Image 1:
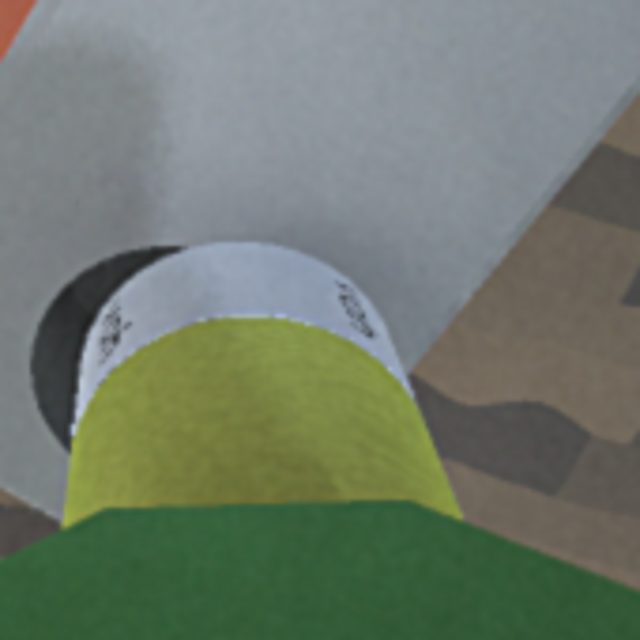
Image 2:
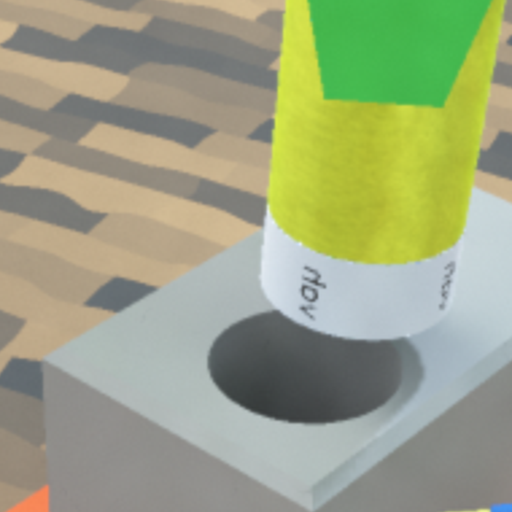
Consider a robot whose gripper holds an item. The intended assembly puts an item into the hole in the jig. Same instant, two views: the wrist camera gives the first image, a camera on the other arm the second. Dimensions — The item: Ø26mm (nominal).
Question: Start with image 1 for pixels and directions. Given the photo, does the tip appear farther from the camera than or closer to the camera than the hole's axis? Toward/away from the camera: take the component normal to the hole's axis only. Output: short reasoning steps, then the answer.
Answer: Image 1: tip at [236, 383], hole at [170, 376]
Image 2: tip at [356, 286], hole at [305, 363]
Let g be the gap along the axis, d the offset away from image 1's camera, and s the offset to the right in image 1
s ≈ 5.8 mm
In image 1 it looks 0.2 mm out along the axis: 0.54 g + 0.84 d - 0.04 s = 0.2
In image 2 it looks 10.8 mm out along the axis: 0.81 g - 0.58 d - 0.04 s = 10.8
Solving: g = 9.6 mm, d = -5.6 mm
So: Closer

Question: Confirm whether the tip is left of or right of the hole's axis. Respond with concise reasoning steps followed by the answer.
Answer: Tip at [236, 383], hole at [170, 376]
Gap along the axis ≈ 9.6 mm
Pushed straight in, it lands at [233, 323]
Its miss has a component of 62.6 px right
Scale that way ≈ 10.86 px/mm
Offset = 62.6 / 10.86 = 5.8 mm
So: Right

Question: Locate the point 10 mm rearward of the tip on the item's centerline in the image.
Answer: [247, 460]

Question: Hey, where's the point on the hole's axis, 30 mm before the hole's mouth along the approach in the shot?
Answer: [160, 632]

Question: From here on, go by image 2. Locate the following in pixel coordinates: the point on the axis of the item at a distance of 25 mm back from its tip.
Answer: [379, 119]

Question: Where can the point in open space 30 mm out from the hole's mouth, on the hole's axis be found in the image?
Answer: [318, 168]

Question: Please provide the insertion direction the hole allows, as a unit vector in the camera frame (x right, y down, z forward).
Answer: [-0.06, 0.77, 0.64]

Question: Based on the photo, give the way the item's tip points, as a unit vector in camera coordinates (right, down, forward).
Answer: [-0.10, 0.77, 0.63]

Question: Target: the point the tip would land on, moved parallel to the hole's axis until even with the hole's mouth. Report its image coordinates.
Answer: [351, 344]
